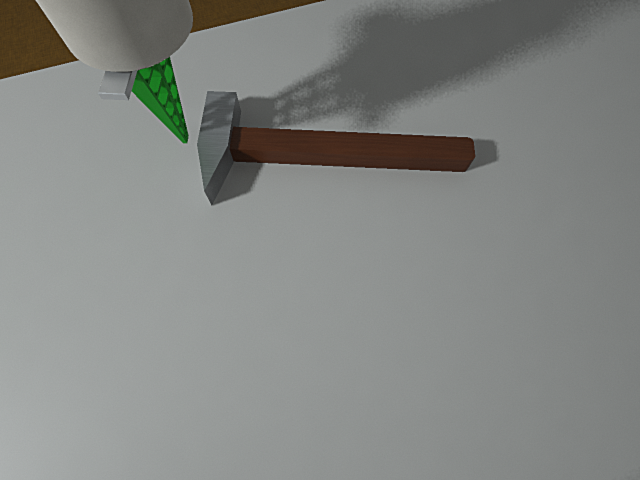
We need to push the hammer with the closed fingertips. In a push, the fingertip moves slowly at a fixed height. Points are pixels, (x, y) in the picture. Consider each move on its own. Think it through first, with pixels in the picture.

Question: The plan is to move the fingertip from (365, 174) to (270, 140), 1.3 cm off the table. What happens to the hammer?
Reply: Center of mass: (234, 139)
Looking along the push, its line passes 1.3 cm right of the center of mass.
Pushing on the right turns it counterclockwise.
Answer: It slides, and turns counterclockwise by about 25° (seen from above).

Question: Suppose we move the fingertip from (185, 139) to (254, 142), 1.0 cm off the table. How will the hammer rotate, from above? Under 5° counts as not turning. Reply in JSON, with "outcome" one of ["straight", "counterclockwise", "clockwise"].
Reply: Center of mass: (234, 139)
The line of the push goes through the center of mass.
That leaves almost no lever to turn it.
Answer: {"outcome": "straight"}

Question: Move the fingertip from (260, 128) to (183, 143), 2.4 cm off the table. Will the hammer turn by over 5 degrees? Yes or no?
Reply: Center of mass: (234, 139)
Looking along the push, its line passes 0.1 cm left of the center of mass.
That leaves almost no lever to turn it.
Answer: No

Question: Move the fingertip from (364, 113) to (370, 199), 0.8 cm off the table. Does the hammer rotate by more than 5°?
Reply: Center of mass: (234, 139)
Looking along the push, its line passes 12.5 cm left of the center of mass.
Pushing on the left turns it clockwise.
Answer: Yes

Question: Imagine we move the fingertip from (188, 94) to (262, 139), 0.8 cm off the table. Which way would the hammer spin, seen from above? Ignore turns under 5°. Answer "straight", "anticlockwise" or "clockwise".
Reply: Center of mass: (234, 139)
Looking along the push, its line passes 1.8 cm left of the center of mass.
Pushing on the left turns it clockwise.
Answer: clockwise

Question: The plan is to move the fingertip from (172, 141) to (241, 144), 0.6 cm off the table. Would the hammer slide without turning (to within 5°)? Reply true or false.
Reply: Center of mass: (234, 139)
The line of the push goes through the center of mass.
That leaves almost no lever to turn it.
Answer: true

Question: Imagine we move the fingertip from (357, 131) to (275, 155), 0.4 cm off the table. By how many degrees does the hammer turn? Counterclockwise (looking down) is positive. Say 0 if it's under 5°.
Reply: Center of mass: (234, 139)
Looking along the push, its line passes 2.4 cm left of the center of mass.
Pushing on the left turns it clockwise.
Answer: -25

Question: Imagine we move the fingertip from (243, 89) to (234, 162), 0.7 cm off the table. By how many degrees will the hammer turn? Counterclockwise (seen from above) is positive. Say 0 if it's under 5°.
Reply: Center of mass: (234, 139)
Looking along the push, its line passes 0.1 cm left of the center of mass.
That leaves almost no lever to turn it.
Answer: 0
